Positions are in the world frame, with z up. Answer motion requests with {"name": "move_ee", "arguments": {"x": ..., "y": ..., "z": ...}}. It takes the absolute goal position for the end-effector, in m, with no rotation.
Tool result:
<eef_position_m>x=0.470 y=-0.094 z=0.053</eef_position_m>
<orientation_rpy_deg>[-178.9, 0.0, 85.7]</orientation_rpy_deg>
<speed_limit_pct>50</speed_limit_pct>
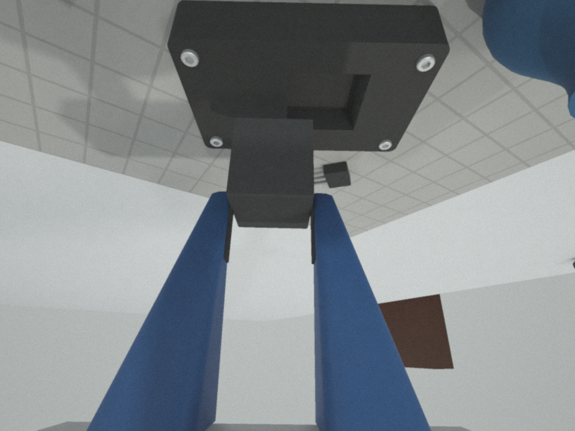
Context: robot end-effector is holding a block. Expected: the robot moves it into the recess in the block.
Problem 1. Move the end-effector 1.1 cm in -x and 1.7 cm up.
{"name": "move_ee", "arguments": {"x": 0.459, "y": -0.094, "z": 0.070}}
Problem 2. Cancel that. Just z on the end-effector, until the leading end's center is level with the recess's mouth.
{"name": "move_ee", "arguments": {"x": 0.470, "y": -0.094, "z": 0.036}}
